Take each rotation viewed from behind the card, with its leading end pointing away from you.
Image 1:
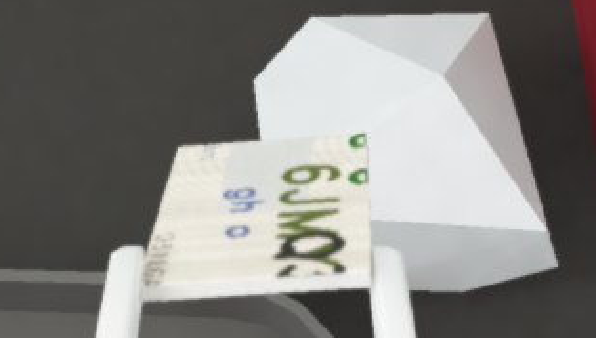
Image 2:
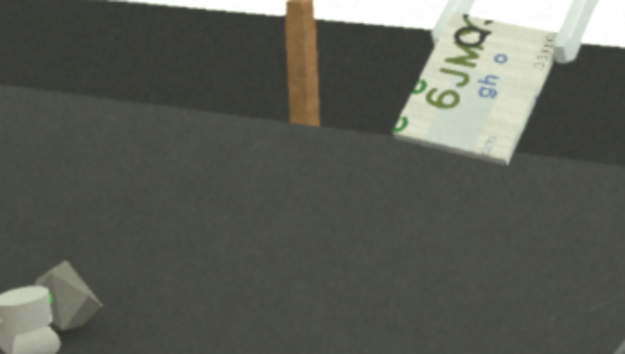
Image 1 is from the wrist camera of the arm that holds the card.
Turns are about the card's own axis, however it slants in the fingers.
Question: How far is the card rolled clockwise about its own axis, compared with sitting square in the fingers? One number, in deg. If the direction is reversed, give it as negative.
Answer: -6
